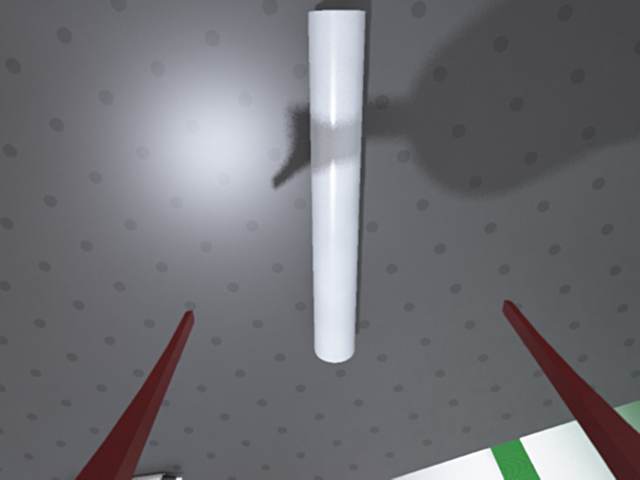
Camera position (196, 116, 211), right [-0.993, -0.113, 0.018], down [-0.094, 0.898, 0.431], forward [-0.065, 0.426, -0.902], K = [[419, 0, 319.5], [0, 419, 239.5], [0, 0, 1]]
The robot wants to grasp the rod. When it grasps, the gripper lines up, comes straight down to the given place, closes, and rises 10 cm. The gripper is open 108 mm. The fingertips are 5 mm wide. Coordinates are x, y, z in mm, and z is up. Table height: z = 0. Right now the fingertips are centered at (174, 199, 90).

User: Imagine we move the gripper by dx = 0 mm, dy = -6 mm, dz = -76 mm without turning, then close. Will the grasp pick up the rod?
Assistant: Yes
